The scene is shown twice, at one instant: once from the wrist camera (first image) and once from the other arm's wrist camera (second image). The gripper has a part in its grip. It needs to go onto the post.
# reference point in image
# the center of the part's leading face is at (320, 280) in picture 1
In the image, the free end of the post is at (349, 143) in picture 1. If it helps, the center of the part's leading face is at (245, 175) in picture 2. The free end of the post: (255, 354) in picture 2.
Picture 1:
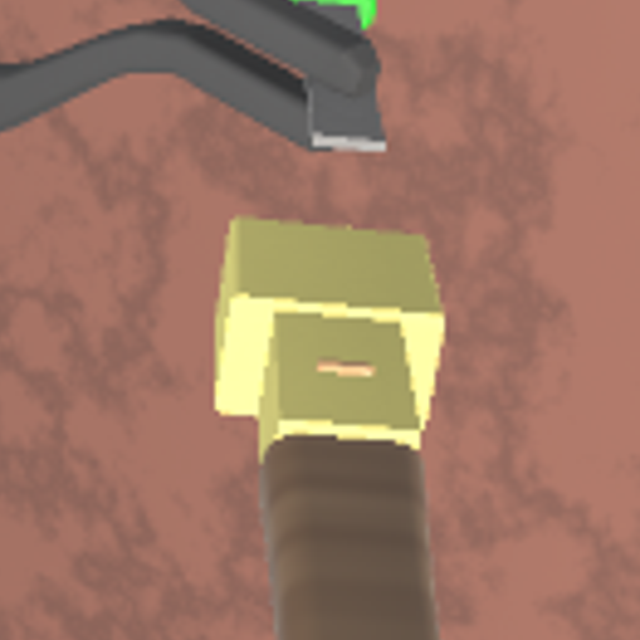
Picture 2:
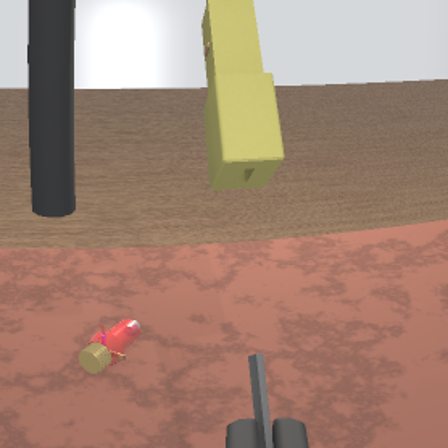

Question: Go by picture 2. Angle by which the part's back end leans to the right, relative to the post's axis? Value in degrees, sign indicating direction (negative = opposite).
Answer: 0
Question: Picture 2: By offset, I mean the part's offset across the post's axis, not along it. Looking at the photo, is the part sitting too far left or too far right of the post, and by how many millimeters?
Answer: Too far right, 1.5 mm
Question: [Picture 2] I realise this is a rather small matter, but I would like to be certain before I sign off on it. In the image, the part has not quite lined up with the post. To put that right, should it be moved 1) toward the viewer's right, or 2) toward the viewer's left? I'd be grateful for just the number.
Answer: 2
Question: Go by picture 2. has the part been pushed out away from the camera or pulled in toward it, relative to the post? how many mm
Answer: pulled in toward the camera, 3.2 mm
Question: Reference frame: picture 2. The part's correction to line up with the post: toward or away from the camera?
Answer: Away
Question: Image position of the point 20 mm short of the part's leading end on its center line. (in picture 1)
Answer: (334, 411)
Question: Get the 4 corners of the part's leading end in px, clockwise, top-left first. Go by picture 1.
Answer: (231, 214), (427, 233), (407, 342), (214, 324)
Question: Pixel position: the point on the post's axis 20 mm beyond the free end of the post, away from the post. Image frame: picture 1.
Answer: (364, 239)
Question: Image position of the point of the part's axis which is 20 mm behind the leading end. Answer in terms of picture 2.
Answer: (232, 56)
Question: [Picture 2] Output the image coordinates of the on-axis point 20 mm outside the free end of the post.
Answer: (240, 223)
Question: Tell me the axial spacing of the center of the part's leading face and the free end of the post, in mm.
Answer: 26.4
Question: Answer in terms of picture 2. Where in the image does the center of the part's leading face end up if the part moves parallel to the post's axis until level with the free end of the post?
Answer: (266, 352)
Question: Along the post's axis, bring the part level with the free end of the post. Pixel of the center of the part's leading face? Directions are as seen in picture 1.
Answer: (307, 148)
